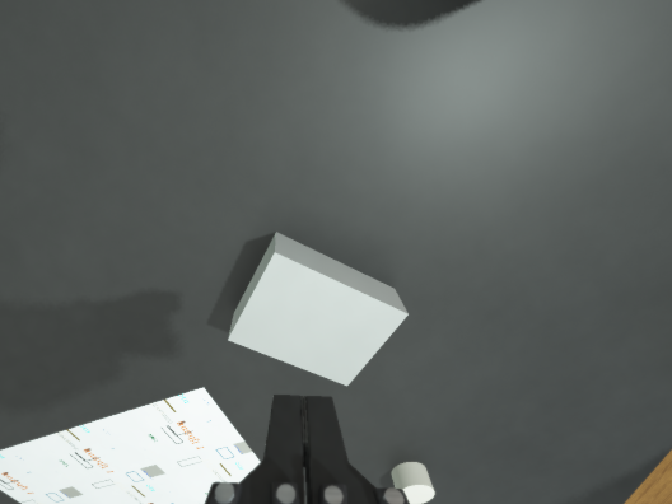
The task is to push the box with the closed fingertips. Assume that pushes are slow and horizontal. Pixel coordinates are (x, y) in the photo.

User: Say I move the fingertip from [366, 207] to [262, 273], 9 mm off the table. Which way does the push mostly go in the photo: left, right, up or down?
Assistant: left

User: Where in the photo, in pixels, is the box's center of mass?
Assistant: [313, 313]

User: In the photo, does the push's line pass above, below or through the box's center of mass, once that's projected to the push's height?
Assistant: Above it

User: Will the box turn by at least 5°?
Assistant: Yes.
